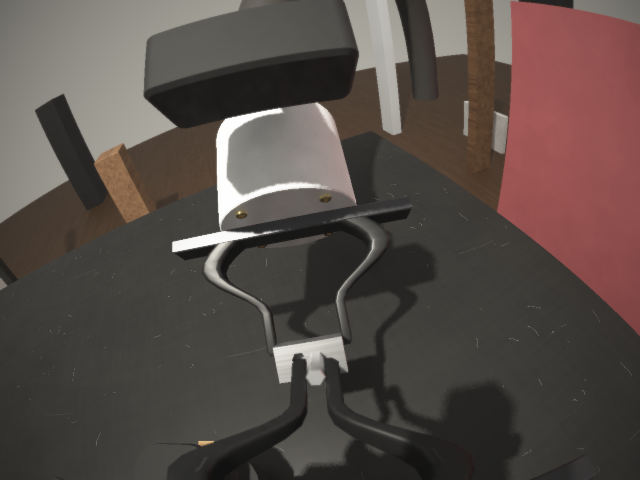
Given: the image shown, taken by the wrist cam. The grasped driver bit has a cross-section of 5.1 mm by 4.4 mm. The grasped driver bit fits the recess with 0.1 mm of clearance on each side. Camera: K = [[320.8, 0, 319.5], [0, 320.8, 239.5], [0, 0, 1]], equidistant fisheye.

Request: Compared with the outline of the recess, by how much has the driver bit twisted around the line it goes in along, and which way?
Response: Clockwise, 8°.

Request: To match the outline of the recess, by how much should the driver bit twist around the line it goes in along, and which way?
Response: Anticlockwise, 8°.

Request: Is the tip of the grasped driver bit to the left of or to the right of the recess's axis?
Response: Right

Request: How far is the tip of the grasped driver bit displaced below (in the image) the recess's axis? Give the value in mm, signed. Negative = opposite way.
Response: -0.9

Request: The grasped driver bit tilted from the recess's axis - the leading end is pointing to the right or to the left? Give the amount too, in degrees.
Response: 2° left

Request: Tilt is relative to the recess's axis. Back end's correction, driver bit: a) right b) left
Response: b

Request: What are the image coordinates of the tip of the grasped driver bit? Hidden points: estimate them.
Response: (315, 357)

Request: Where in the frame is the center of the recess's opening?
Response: (299, 359)

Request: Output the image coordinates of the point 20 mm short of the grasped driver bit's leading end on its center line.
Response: (315, 366)

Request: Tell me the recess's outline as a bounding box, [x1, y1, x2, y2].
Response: [292, 352, 305, 365]

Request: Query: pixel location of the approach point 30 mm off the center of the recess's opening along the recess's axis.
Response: (289, 375)

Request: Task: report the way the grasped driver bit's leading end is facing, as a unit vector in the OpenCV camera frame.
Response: [-0.01, 0.22, 0.98]

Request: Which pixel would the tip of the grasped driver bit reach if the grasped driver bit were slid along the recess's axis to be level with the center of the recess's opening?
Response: (315, 357)

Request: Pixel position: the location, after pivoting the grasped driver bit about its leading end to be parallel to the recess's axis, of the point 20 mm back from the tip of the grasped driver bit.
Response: (313, 367)
